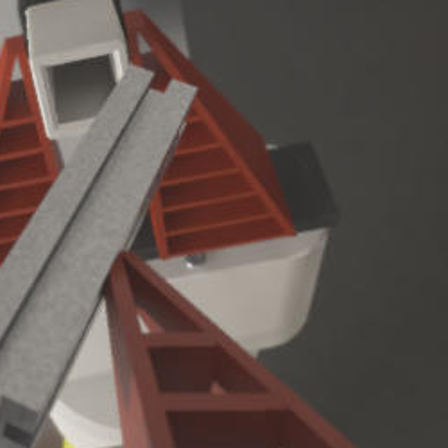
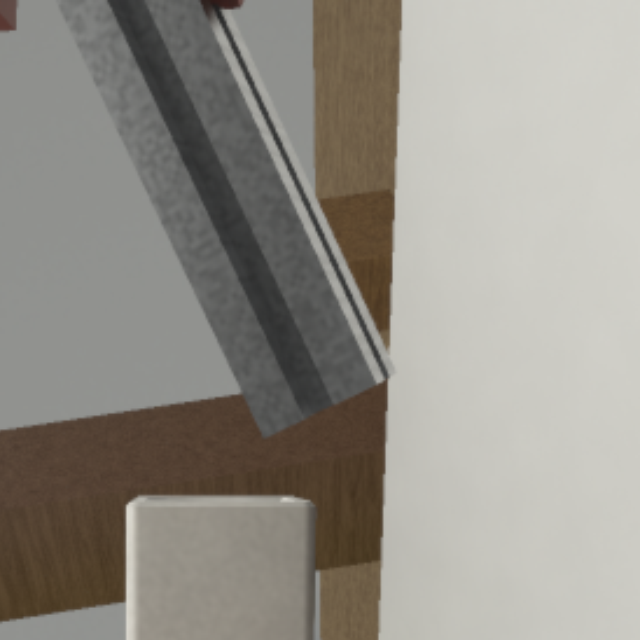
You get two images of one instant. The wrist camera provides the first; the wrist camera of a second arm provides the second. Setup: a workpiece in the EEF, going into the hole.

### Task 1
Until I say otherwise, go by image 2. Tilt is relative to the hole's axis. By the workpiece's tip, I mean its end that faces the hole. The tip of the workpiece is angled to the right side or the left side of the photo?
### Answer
It is angled to the right side.

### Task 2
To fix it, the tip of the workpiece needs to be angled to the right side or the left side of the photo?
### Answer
It needs to be angled to the left side.

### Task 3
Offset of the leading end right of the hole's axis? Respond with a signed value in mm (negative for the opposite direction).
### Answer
9

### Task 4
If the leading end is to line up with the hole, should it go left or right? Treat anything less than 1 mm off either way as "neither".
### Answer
Left

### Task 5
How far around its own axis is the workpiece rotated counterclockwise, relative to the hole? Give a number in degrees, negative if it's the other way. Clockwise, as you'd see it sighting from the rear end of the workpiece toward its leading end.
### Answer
-22

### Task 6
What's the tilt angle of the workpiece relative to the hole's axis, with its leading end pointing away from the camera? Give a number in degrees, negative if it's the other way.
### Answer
3

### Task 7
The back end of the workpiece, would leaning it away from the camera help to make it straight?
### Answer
Yes

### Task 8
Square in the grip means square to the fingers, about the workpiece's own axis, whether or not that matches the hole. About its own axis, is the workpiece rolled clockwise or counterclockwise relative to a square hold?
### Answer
Clockwise

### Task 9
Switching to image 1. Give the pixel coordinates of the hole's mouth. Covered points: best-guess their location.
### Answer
(85, 92)

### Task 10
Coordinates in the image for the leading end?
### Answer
(155, 103)

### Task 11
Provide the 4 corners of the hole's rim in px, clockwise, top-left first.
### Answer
(46, 69), (113, 55), (124, 113), (59, 127)

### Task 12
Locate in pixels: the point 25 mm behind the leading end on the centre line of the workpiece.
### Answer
(96, 210)

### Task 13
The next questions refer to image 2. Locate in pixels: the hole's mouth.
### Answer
(218, 499)

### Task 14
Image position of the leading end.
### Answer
(332, 404)

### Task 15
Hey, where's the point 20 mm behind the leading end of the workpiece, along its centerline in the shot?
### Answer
(227, 181)

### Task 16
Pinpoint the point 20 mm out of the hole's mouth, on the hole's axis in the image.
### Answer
(219, 254)

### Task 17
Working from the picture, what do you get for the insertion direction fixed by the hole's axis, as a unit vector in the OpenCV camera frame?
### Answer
[0.00, 1.00, 0.09]

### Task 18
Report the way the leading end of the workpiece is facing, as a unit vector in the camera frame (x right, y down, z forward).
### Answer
[0.44, 0.90, 0.09]

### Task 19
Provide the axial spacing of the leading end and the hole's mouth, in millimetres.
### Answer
8

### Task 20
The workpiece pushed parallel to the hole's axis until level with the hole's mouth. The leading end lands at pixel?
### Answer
(331, 499)

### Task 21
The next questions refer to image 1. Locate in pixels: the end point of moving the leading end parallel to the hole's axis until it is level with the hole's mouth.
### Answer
(146, 79)
